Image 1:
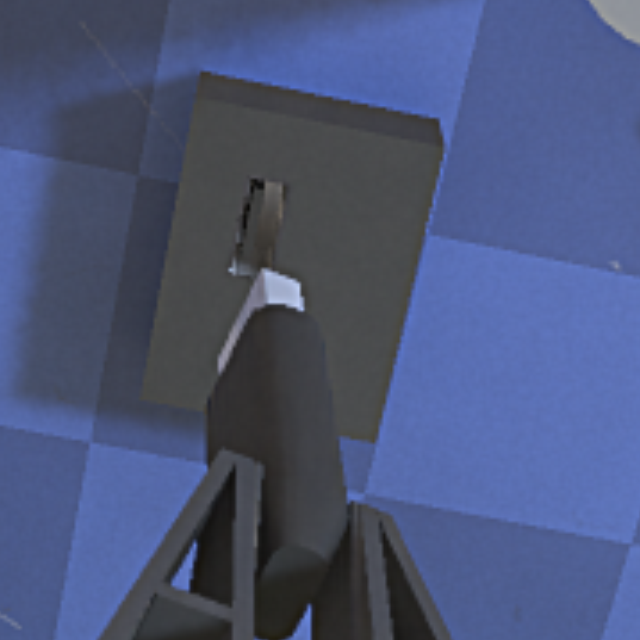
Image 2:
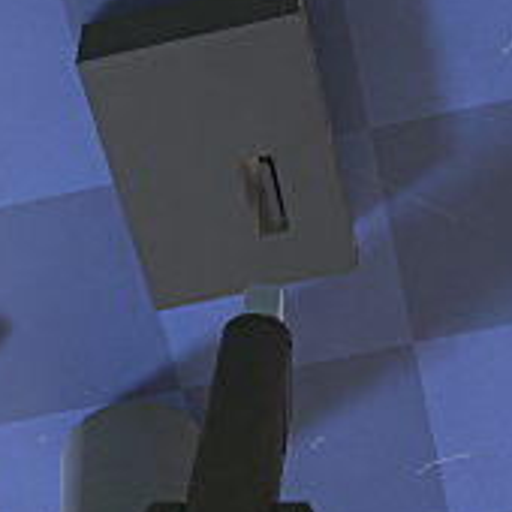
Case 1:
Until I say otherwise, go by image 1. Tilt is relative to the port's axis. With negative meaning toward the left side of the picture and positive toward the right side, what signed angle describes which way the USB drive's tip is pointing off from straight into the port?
-4°
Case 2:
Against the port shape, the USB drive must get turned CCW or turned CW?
CCW
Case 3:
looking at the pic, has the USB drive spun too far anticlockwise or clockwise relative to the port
clockwise
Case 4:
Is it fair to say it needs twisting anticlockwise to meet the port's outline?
Yes
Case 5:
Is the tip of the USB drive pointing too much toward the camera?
Yes
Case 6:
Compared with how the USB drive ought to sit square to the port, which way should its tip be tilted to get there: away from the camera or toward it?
Away from the camera
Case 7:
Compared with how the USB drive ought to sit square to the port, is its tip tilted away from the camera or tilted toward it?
Toward it
